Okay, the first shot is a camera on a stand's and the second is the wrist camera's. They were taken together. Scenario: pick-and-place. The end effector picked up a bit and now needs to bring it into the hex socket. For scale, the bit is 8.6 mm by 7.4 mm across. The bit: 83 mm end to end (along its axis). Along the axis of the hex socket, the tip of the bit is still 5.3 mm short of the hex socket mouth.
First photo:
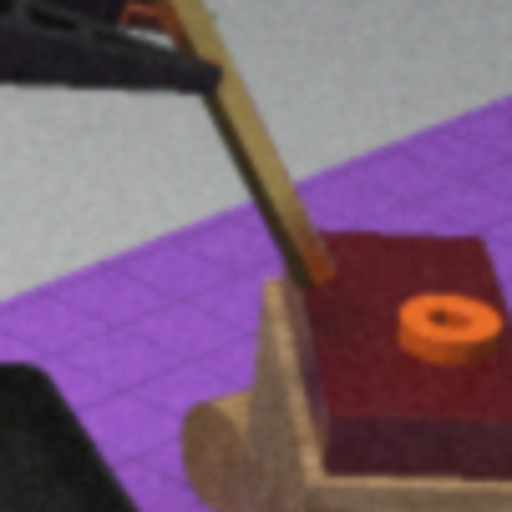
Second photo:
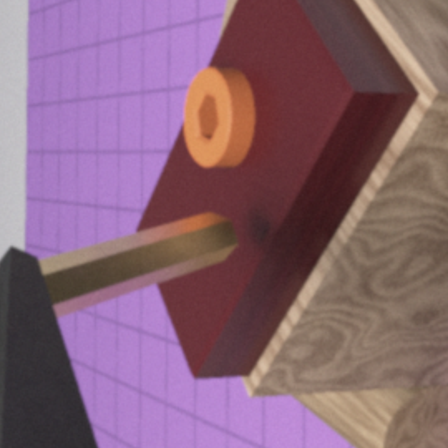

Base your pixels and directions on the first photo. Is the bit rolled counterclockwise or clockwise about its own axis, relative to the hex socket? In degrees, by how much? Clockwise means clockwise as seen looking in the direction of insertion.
Clockwise, 2°
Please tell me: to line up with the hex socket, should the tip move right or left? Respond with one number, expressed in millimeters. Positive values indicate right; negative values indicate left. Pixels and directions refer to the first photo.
+26
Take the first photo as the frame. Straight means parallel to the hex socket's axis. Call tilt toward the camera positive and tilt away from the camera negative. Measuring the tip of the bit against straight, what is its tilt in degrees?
-23°
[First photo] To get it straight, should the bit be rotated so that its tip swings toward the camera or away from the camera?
Toward the camera
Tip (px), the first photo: x=314, y=275
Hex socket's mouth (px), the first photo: x=451, y=317
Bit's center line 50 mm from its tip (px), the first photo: x=222, y=89
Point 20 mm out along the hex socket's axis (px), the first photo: x=464, y=220
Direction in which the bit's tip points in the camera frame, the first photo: [0.35, 0.61, 0.71]
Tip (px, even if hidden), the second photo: x=218, y=235
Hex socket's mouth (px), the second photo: x=205, y=117
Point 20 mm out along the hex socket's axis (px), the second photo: x=107, y=114
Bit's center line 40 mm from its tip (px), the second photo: x=80, y=278
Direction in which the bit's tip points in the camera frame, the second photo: [0.62, -0.08, 0.78]
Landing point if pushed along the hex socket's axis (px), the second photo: x=245, y=235
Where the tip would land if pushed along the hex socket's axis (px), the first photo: x=311, y=300
